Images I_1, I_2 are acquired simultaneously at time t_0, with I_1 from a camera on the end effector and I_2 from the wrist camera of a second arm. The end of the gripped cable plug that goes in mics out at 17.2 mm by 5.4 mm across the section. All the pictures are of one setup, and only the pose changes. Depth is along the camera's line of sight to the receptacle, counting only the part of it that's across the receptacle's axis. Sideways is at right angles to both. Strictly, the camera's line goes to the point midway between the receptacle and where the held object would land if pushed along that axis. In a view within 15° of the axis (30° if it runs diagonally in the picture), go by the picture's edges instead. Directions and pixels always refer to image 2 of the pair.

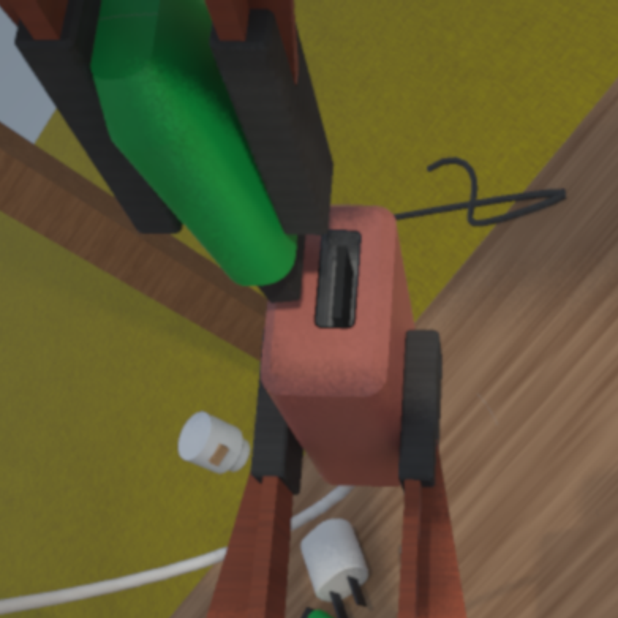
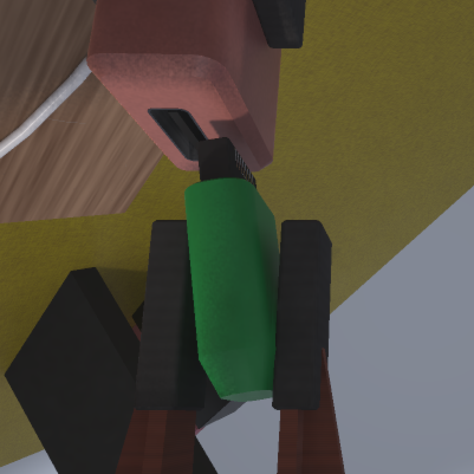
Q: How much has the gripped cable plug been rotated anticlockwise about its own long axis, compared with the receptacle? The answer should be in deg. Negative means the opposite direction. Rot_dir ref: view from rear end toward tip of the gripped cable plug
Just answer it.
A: 0.5
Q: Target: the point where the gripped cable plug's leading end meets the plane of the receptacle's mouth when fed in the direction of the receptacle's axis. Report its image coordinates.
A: (230, 140)
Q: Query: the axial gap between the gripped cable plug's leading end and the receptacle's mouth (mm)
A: 4.1

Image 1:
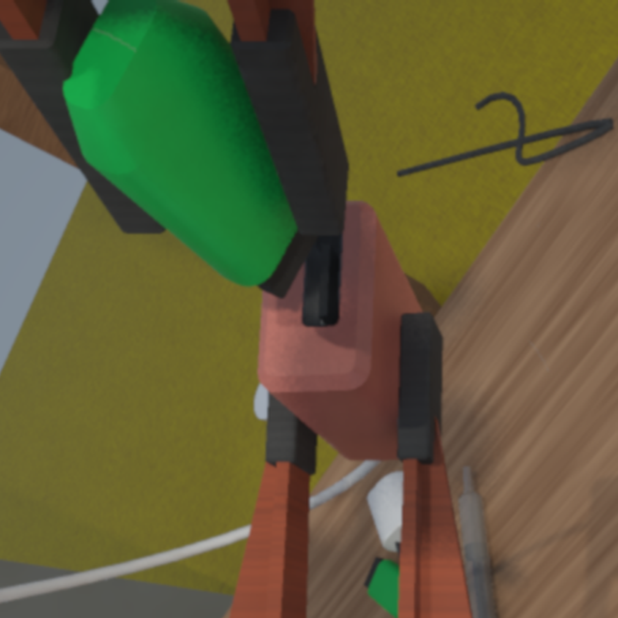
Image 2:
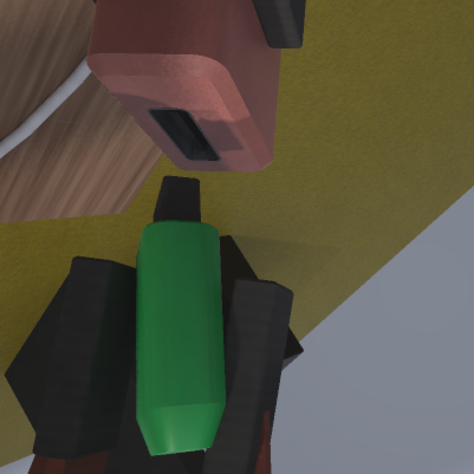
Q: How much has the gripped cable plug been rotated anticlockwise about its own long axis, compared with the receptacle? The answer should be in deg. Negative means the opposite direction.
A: -28.3
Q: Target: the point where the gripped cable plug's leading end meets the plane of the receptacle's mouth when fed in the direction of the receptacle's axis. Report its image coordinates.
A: (183, 132)
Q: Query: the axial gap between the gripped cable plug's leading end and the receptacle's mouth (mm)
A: 12.4

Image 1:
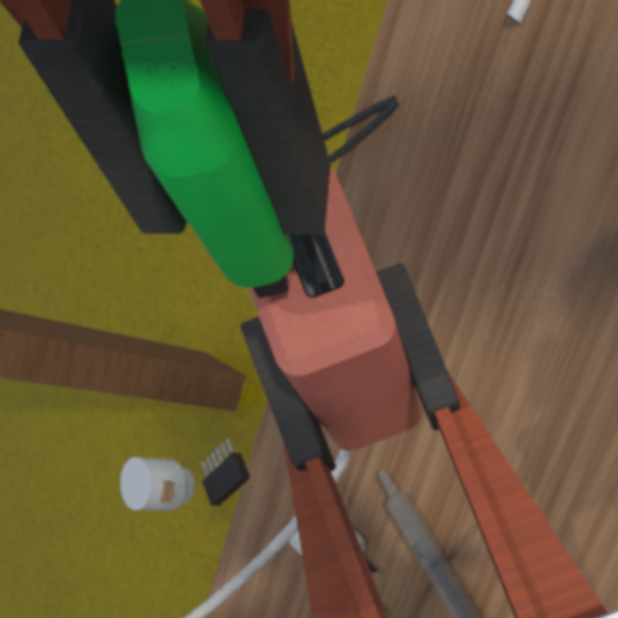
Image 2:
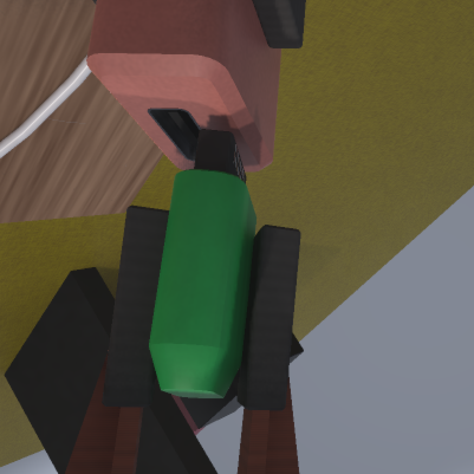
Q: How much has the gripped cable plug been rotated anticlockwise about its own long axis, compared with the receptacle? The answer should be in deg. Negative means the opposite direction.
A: -7.9
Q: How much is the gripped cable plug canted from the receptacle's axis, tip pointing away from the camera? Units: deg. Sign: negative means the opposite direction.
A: 1.1
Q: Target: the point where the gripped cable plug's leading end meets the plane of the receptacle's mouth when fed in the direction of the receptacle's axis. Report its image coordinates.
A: (226, 137)
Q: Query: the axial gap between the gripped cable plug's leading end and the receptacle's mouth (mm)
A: 3.3
